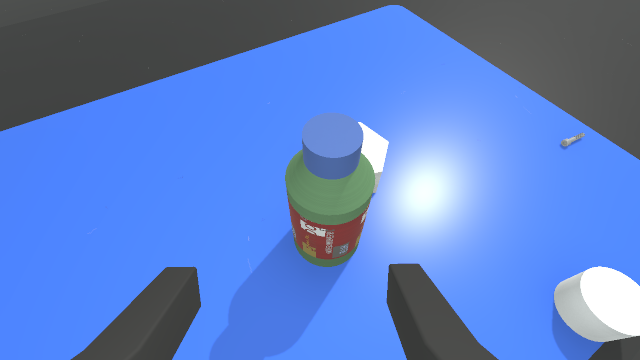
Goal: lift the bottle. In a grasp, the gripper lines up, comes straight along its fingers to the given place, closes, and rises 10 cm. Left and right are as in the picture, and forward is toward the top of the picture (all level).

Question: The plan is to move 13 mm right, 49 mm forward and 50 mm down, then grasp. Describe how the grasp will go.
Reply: It slips out as the fingers close.
